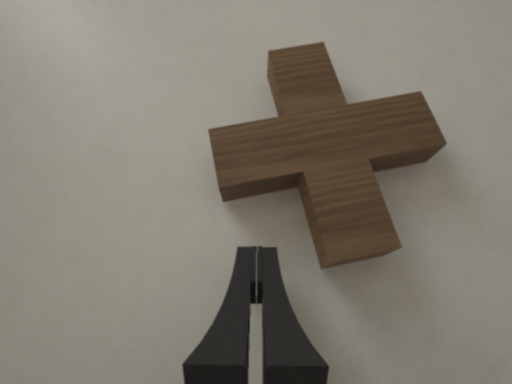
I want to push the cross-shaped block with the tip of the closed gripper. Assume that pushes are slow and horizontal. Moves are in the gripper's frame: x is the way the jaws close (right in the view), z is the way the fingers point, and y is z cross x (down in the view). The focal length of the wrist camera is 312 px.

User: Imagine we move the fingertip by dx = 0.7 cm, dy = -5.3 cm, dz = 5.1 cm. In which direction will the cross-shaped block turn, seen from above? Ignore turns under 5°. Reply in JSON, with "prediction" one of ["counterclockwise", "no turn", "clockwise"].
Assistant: {"prediction": "clockwise"}
